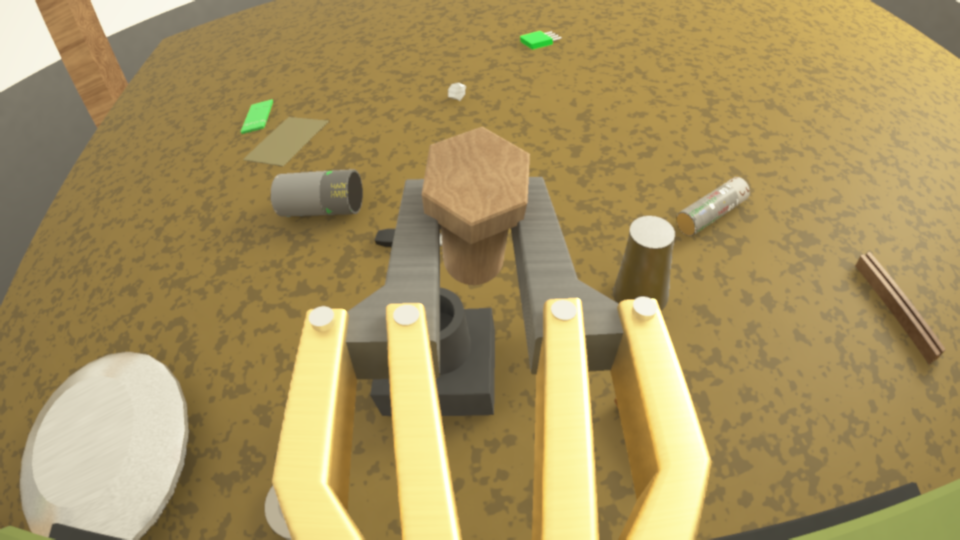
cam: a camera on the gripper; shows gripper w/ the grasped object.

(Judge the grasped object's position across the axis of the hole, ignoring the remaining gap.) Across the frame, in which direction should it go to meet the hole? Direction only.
left
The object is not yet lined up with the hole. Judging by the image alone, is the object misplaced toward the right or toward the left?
Toward the right
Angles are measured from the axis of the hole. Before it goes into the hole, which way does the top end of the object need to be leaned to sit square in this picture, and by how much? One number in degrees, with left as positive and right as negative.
3°
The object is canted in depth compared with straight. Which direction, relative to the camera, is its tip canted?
Away from the camera
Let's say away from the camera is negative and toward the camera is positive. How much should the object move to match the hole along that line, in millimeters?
-18.9 mm
